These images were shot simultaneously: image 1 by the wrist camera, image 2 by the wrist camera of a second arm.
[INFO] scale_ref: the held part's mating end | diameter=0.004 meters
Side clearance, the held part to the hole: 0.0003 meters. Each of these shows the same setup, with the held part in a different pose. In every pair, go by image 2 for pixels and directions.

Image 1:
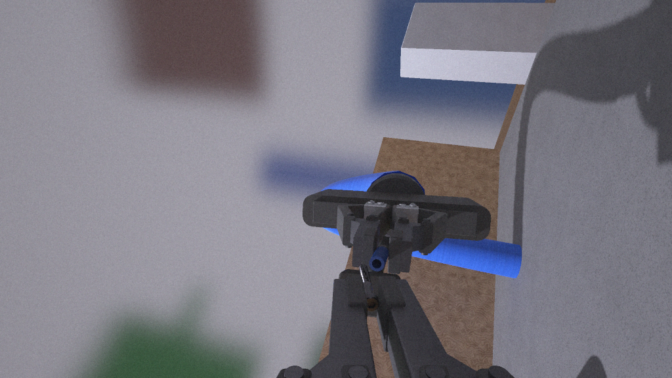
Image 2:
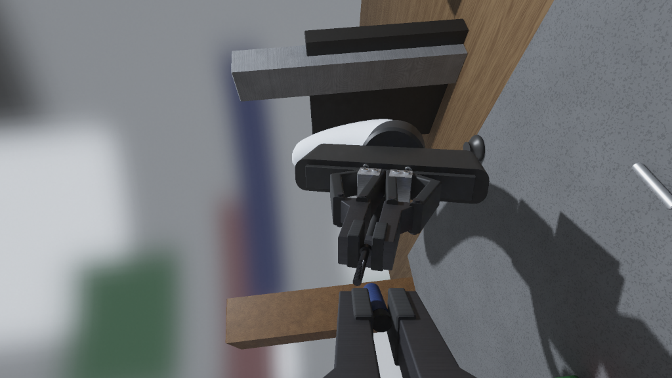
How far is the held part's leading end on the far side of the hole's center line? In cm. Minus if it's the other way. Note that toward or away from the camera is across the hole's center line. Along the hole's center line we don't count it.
-0.21
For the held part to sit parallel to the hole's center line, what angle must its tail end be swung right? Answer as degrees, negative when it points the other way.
-18
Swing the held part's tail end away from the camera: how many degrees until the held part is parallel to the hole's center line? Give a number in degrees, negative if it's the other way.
3
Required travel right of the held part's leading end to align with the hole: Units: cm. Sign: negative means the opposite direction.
0.48
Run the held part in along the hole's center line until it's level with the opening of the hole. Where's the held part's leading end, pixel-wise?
(358, 289)
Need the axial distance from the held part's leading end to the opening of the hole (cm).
0.68 cm

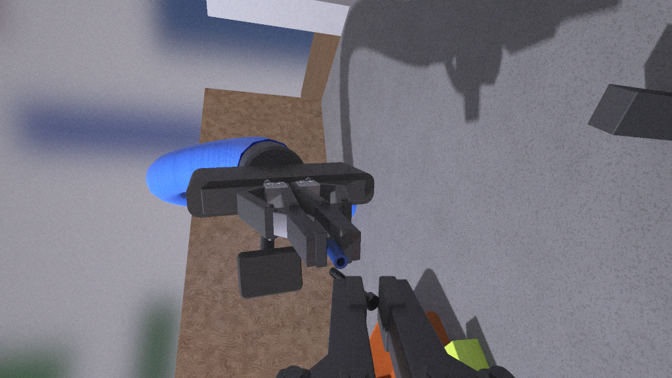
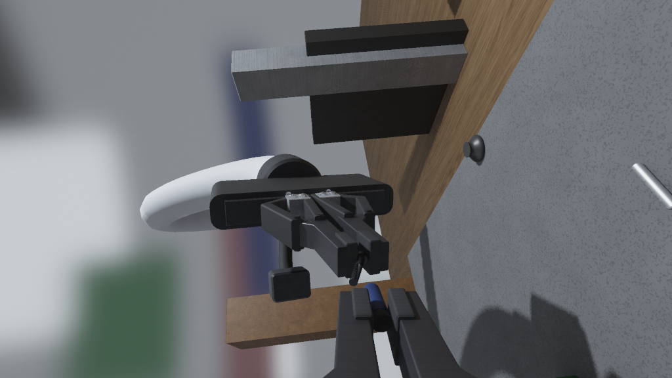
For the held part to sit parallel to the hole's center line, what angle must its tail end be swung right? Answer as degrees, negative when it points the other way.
-15
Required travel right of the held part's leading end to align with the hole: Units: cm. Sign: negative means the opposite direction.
0.64
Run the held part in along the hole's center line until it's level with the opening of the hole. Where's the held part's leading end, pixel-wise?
(355, 292)
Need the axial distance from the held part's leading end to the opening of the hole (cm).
0.88 cm

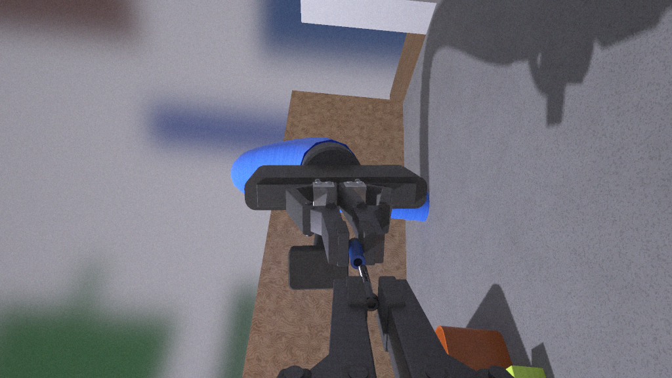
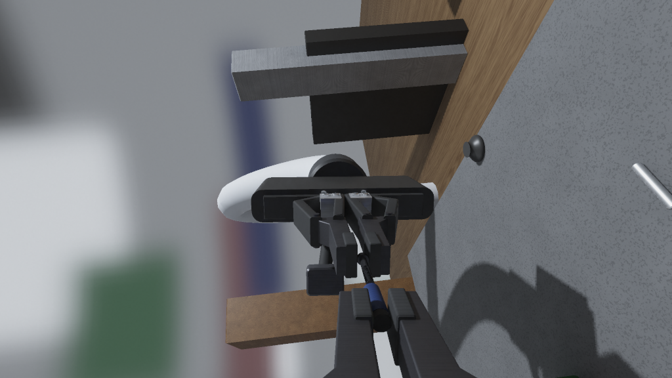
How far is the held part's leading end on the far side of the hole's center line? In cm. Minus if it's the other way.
0.18
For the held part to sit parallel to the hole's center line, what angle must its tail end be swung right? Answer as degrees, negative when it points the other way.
-1
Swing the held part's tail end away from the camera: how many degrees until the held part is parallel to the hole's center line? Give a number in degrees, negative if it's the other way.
0
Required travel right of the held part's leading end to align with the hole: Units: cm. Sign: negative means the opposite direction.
-0.07
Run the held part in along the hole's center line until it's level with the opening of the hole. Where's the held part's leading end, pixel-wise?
(373, 294)
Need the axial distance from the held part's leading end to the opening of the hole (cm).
0.92 cm
